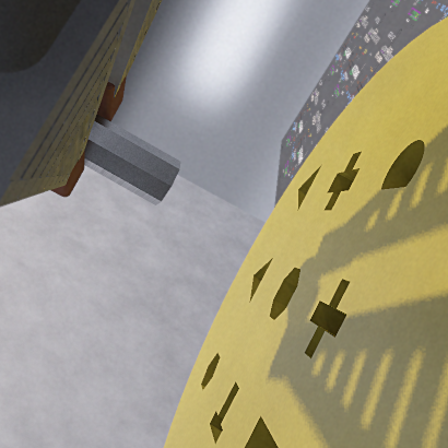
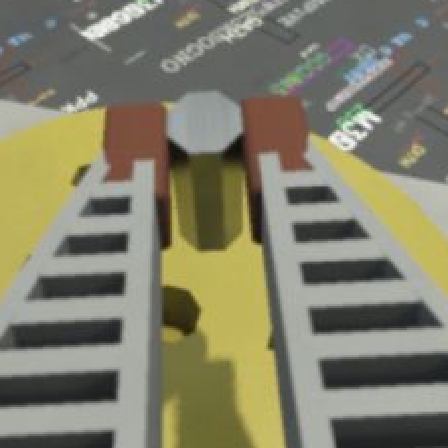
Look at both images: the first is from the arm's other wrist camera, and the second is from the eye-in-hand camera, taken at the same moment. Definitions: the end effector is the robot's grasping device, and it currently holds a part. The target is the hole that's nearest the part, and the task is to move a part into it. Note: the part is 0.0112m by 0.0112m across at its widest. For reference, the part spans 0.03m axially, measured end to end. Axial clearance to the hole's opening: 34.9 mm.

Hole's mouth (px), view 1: (284, 293)
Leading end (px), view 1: (168, 183)
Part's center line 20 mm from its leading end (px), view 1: (95, 142)
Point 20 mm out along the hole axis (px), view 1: (205, 248)
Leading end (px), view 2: (210, 222)
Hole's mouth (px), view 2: (169, 313)
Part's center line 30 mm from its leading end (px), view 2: (203, 122)
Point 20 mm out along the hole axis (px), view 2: (166, 255)
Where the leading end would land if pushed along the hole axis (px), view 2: (209, 329)
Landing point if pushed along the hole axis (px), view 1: (304, 258)

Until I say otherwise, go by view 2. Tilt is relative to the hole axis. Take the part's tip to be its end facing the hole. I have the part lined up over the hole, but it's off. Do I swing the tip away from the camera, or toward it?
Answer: Toward the camera.

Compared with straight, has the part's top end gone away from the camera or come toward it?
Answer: Toward

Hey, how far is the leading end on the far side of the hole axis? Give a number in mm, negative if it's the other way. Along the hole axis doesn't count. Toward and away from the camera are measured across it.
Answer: -4.0

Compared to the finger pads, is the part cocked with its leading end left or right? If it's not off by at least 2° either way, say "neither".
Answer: neither

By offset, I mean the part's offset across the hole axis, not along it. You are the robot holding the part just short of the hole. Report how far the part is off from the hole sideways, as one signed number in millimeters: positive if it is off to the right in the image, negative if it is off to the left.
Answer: +8.4 mm

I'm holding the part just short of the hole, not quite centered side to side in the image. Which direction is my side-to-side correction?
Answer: Leftward.

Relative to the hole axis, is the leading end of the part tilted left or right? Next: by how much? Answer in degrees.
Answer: Right, 2°
